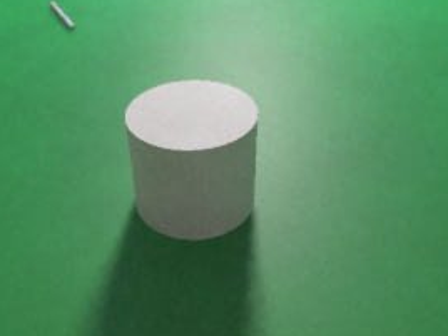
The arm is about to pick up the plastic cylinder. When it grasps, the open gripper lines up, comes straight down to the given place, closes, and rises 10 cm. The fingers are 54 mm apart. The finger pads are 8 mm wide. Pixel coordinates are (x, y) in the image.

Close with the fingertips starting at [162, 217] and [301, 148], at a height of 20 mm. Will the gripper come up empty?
Yes
